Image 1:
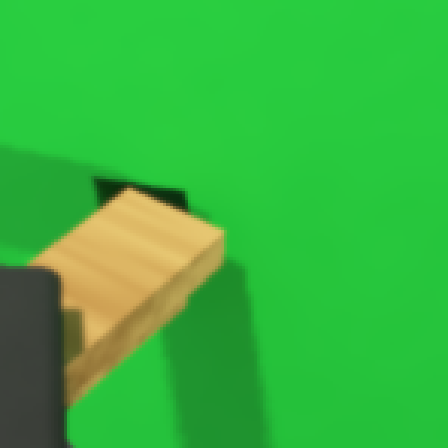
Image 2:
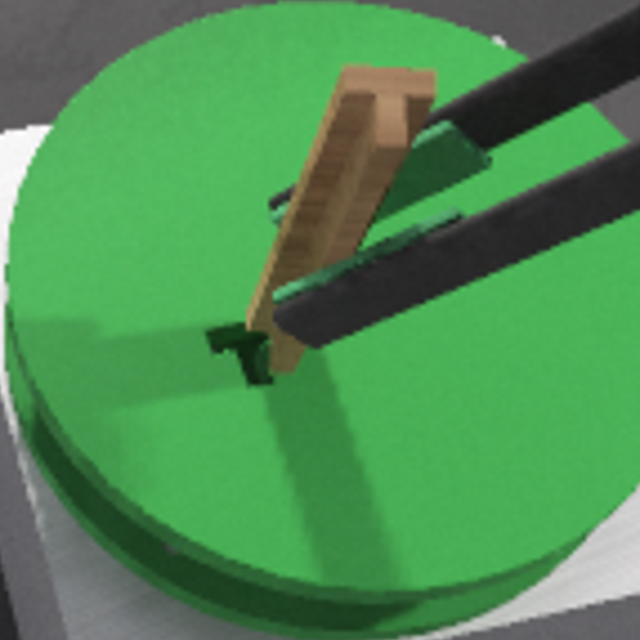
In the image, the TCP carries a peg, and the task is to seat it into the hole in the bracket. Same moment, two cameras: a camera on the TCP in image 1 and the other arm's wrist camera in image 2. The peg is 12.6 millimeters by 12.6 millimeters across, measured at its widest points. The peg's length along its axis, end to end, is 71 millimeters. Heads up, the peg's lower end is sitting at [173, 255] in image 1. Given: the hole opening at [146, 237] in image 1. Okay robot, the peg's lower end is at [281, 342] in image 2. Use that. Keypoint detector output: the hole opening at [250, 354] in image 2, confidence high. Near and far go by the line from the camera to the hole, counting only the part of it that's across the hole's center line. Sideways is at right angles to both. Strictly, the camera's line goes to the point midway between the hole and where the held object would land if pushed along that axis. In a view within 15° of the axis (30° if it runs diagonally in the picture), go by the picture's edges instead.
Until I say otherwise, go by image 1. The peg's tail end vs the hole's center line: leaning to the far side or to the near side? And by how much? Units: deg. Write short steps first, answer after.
Tip at [173, 255]
10 mm back along its center line: [118, 301]
If it were straight, that would be at [117, 296]
The difference has a component of 1.9 px to the far side
At about 6.05 px/mm, that's 1.9 / 6.05 = 0.3 mm
Its tail end leans asin(0.3 / 10) = 2° that way, so its tip points to the near side
So: Far side, 2°

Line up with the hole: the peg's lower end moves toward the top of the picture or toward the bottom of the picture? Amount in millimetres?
Up, 3.4 mm

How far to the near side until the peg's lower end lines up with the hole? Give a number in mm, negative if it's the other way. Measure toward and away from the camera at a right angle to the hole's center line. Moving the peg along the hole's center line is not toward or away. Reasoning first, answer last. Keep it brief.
Image 1: tip at [173, 255], hole at [146, 237]
Image 2: tip at [281, 342], hole at [250, 354]
Let g be the gap along the axis, d the offset away from image 1's camera, and s the offset downward in image 1
s ≈ 3.4 mm
In image 1 it looks -1.2 mm out along the axis: 0.74 g + 0.67 d - 0.01 s = -1.2
In image 2 it looks 3.7 mm out along the axis: 0.52 g - 0.8 d - 0.31 s = 3.7
Solving: g = 2.4 mm, d = -4.4 mm
So: -4.4

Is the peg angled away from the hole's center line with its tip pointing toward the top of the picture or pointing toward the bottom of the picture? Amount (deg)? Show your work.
Tip at [173, 255]
10 mm back along its center line: [118, 301]
If it were straight, that would be at [117, 296]
The difference has a component of 4.5 px toward the bottom of the picture
At about 9.52 px/mm, that's 4.5 / 9.52 = 0.5 mm
Its tail end leans asin(0.5 / 10) = 3° that way, so its tip points toward the top of the picture
So: Up, 3°

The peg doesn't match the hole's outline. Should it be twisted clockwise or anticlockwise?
anticlockwise

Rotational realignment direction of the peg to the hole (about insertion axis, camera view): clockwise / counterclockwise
counterclockwise
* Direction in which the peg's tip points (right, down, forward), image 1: [0.65, -0.44, 0.62]
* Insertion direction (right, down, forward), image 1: [0.66, -0.39, 0.64]
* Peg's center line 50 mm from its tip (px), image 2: [351, 191]
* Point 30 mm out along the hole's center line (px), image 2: [281, 264]
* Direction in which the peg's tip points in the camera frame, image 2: [-0.01, 0.35, 0.94]
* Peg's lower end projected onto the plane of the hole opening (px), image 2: [279, 349]
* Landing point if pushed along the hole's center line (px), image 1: [186, 246]
